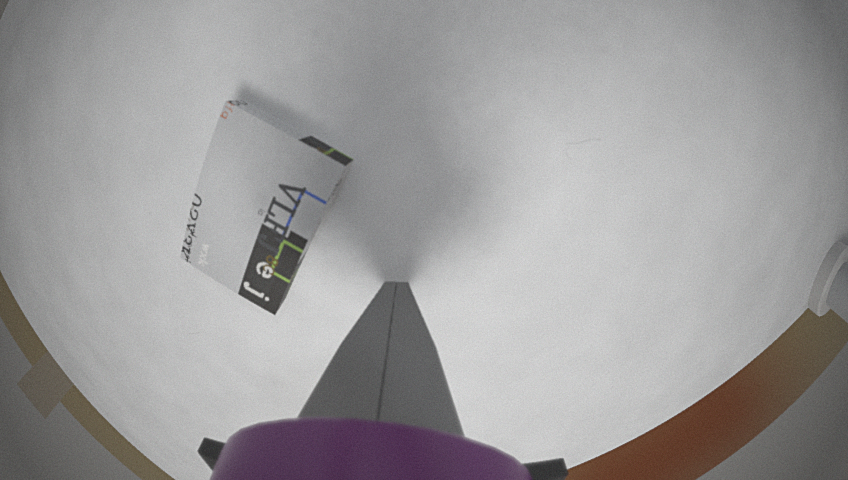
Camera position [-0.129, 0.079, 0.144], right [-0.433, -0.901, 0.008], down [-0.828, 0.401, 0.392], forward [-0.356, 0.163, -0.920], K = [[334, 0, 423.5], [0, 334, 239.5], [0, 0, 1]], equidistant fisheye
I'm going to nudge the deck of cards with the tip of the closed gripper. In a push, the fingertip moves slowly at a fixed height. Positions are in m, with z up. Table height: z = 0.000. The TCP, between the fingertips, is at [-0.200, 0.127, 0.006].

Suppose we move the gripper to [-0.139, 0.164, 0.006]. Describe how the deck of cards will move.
It slides along with almost no turn.

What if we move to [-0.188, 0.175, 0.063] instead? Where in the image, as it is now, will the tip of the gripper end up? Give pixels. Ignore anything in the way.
[265, 384]

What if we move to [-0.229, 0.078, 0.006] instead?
[509, 295]
